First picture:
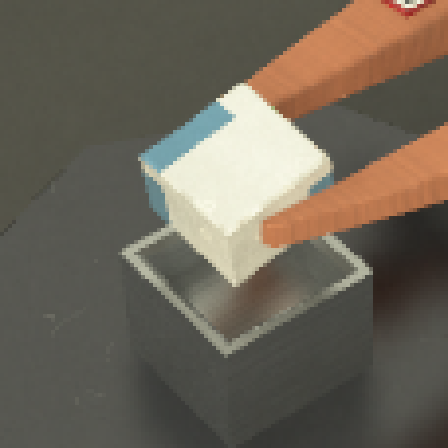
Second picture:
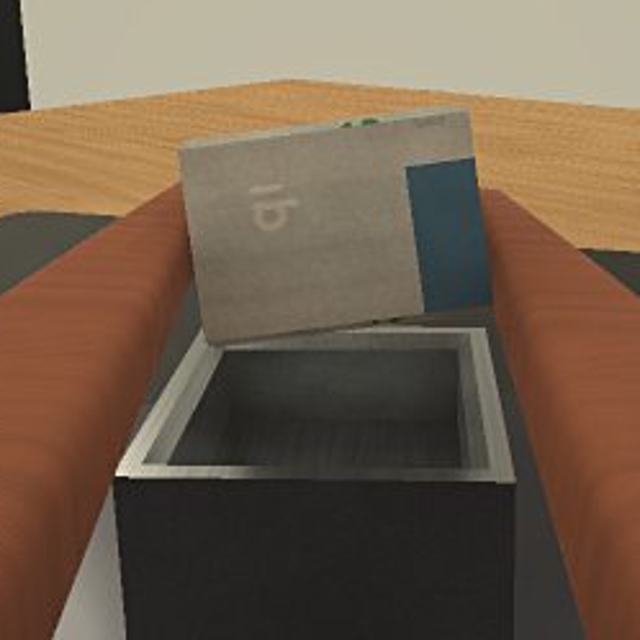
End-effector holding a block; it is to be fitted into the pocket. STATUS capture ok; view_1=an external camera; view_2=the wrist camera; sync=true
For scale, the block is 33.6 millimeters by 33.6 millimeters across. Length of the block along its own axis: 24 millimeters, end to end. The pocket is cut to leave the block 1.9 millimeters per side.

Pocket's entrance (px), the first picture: (246, 261)
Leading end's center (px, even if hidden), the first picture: (244, 210)
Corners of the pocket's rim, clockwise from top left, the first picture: (144, 253), (262, 190), (348, 269), (229, 336)
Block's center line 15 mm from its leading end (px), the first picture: (238, 177)
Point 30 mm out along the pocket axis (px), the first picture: (241, 177)
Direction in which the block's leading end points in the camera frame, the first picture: [0.01, 0.59, 0.80]
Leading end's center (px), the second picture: (352, 304)
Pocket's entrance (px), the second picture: (329, 389)
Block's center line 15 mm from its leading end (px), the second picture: (337, 193)
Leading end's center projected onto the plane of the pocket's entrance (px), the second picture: (355, 398)
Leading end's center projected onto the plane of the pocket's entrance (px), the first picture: (246, 248)
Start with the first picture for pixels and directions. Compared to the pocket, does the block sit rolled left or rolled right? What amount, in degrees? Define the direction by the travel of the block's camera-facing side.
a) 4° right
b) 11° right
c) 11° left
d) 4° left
a
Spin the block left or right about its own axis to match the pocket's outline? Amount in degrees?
4° left
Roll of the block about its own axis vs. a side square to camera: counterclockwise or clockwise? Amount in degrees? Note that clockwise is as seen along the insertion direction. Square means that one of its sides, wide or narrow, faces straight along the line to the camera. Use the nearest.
32° counterclockwise
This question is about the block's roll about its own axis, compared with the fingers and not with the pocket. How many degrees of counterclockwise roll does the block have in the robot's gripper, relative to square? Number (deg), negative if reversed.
-1
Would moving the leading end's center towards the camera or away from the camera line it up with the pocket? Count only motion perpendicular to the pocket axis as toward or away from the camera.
Towards
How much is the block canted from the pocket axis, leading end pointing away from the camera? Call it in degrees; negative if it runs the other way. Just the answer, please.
11
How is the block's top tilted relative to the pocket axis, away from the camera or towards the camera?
Towards
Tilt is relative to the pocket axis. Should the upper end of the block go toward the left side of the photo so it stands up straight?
No
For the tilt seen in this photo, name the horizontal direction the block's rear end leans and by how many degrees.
Left, 4°
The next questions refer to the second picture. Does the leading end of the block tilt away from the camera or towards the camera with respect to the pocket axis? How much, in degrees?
10° towards
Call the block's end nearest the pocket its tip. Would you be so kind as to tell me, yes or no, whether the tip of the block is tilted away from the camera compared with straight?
No
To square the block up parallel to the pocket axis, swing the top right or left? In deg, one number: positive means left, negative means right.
-6
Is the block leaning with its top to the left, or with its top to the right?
Top to the left
